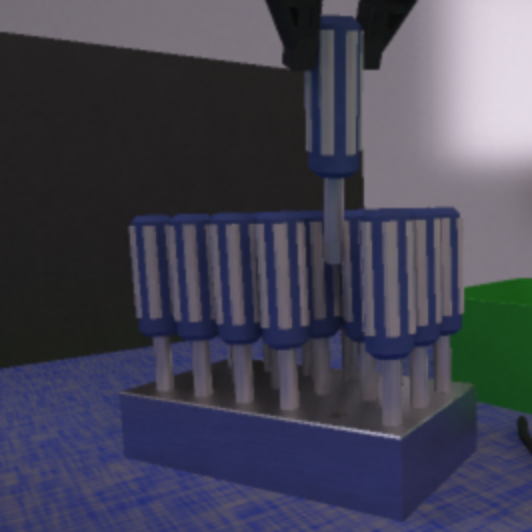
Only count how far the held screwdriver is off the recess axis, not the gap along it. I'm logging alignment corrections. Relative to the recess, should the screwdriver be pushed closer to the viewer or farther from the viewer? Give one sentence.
It should be pushed closer to the viewer.
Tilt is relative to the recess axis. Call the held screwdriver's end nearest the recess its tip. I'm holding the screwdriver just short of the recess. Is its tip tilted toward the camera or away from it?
Away from the camera.
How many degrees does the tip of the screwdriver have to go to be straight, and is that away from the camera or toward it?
16°, toward the camera
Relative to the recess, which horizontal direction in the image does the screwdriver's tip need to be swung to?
Right
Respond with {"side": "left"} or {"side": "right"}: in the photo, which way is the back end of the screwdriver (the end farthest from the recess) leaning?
{"side": "right"}
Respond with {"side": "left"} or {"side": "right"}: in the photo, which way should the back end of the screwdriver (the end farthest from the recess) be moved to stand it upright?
{"side": "left"}
